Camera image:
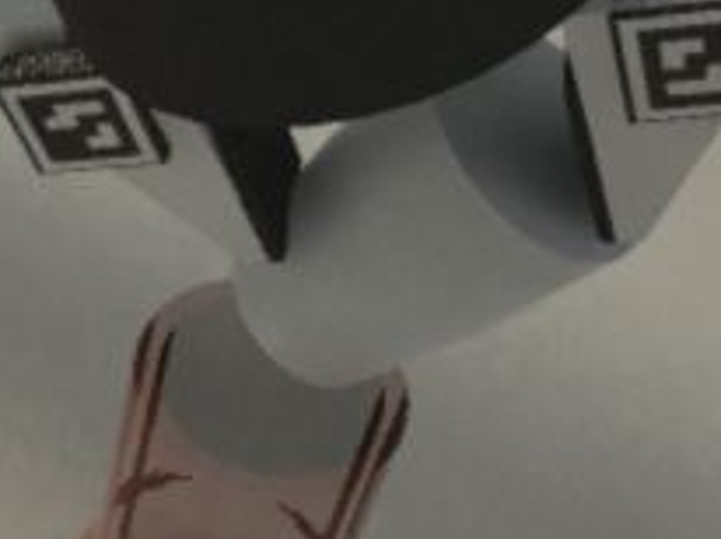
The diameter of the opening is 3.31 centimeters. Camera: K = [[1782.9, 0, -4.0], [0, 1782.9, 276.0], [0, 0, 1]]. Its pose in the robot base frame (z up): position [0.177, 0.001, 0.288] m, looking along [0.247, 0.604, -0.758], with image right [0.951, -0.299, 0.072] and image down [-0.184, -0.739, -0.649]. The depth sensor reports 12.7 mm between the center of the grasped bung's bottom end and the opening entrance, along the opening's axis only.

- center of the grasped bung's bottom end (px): [308, 302]
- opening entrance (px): [271, 382]
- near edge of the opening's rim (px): [242, 470]
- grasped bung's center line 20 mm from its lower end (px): [402, 236]
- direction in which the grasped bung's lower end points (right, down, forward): [-0.49, 0.45, 0.75]
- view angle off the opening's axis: 39°
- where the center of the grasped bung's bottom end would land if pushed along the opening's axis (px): [290, 358]
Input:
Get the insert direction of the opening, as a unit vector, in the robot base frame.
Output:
[0.00, 0.00, -1.00]
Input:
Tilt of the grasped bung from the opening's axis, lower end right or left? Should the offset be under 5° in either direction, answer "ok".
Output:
left
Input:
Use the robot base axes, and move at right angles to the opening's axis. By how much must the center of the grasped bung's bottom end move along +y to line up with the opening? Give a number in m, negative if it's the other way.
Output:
-0.0034
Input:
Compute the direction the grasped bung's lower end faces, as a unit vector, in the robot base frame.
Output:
[-0.36, 0.26, -0.89]
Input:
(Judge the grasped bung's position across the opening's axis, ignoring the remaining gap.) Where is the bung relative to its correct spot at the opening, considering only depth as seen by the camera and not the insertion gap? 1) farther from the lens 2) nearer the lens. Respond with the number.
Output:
1
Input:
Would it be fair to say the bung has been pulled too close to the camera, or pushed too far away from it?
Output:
pushed
